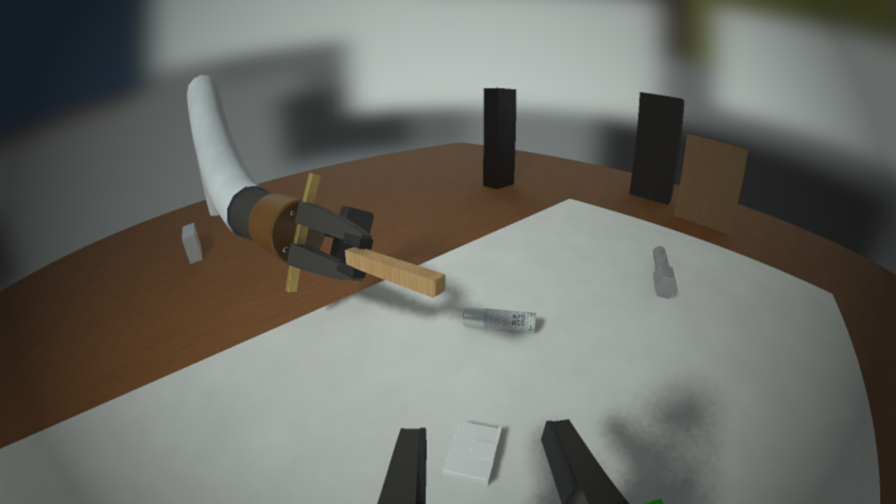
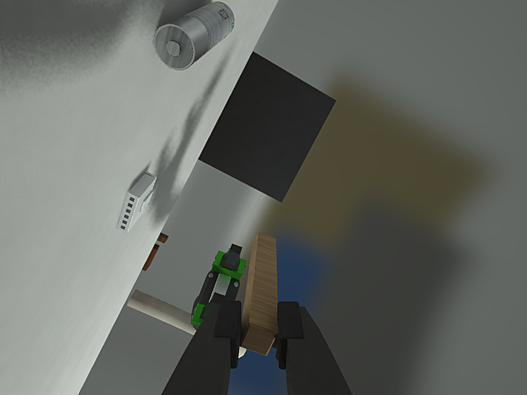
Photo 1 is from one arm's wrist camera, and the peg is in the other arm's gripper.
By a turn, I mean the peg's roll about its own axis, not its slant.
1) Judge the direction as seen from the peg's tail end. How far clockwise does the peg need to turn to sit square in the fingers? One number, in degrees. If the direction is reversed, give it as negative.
-21

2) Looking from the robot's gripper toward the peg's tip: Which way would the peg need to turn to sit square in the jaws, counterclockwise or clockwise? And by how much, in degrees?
Counterclockwise, 21 deg
